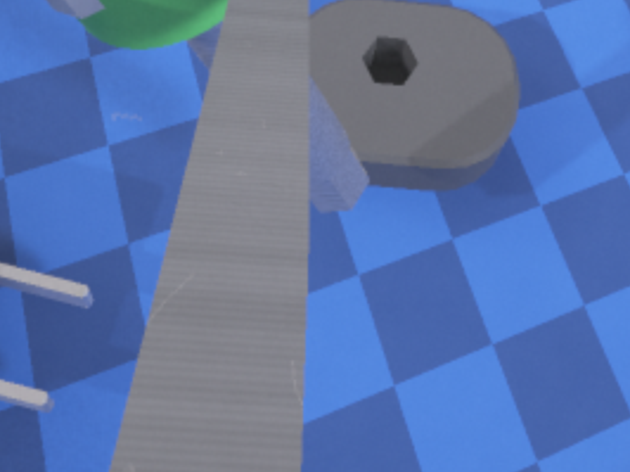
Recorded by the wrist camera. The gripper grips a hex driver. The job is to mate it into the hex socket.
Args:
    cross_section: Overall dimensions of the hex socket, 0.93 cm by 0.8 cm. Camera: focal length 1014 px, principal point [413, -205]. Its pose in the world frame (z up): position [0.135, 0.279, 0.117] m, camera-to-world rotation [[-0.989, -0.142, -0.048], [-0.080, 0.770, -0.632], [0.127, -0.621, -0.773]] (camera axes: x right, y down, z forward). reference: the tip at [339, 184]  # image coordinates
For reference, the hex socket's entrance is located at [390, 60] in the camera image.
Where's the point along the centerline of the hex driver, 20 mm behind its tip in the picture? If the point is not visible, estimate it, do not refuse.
[290, 114]
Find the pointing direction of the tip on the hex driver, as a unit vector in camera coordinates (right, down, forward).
[0.26, 0.69, 0.67]
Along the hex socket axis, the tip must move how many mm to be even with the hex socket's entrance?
12.3 mm
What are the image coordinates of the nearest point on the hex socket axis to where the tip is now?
[399, 26]
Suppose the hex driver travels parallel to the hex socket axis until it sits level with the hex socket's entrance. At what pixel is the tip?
[333, 212]
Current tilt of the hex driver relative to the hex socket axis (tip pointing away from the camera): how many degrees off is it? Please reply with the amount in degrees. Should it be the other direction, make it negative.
-2
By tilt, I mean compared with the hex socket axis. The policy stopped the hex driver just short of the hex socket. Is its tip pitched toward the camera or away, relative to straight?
Its tip is pitched toward the camera.
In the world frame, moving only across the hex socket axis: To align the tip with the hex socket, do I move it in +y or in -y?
-y
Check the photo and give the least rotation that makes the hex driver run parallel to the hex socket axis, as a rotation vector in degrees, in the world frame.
[-5, -23, 0]
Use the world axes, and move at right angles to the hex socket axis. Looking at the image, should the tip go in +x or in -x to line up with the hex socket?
-x
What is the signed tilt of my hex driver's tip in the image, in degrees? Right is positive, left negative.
23°
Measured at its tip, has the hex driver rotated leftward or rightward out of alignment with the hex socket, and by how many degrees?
Rightward, 23°
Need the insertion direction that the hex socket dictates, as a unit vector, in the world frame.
[0.00, 0.00, -1.00]
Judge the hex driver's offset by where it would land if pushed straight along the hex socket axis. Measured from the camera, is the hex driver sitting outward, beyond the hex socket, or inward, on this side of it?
Inward
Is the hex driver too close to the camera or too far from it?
Too close
